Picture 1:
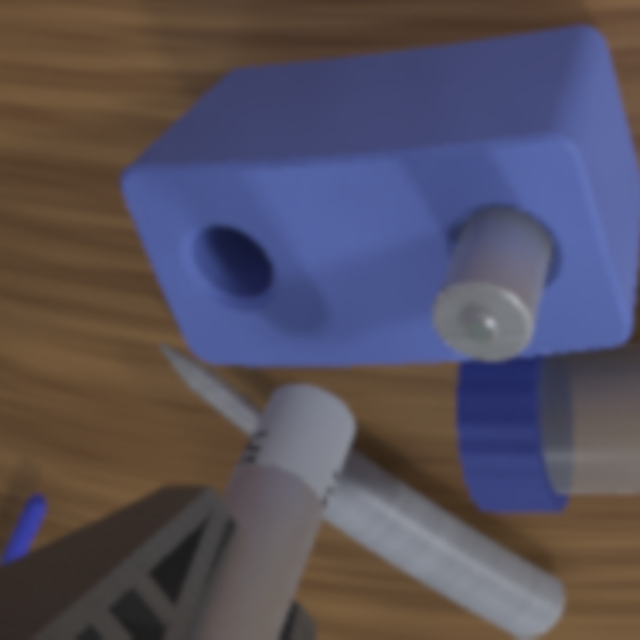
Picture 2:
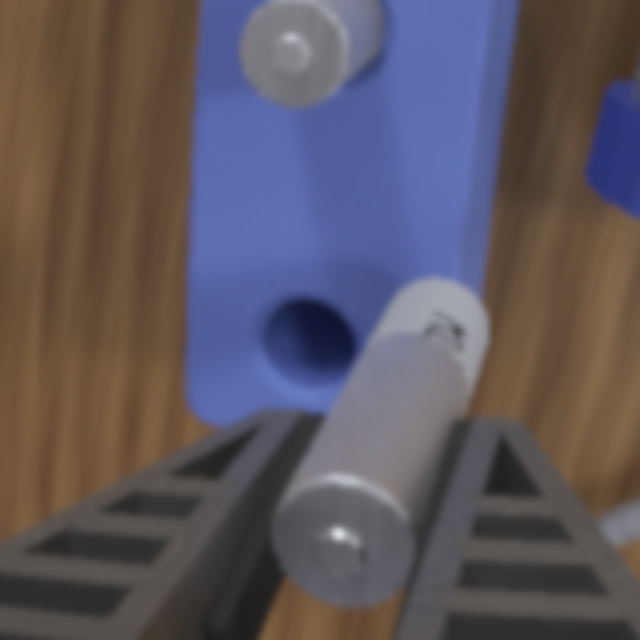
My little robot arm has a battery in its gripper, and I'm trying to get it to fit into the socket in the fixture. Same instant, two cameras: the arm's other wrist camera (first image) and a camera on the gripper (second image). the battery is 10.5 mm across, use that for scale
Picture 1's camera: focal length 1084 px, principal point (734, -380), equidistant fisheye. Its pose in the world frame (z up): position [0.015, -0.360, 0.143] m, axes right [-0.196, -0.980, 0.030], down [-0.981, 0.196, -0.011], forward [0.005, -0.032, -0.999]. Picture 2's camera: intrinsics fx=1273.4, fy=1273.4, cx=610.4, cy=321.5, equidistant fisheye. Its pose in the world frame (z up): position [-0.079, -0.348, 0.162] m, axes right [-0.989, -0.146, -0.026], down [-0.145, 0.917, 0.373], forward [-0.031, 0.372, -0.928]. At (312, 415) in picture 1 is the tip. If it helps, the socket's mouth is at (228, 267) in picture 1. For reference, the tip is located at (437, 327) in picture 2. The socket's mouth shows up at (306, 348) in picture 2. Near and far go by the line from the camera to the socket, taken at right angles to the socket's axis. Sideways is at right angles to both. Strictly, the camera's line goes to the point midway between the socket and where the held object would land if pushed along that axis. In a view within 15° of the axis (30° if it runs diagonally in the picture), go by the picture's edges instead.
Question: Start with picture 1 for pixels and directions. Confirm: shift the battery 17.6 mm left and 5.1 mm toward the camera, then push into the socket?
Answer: Yes. It's already straight, so go ahead.
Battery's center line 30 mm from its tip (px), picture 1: (236, 588)
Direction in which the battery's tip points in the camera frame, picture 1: [-0.06, 0.02, 1.00]
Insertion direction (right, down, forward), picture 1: [-0.03, 0.01, 1.00]
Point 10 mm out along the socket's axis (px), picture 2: (283, 385)
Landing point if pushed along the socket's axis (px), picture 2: (452, 290)
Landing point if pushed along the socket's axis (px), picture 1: (336, 365)
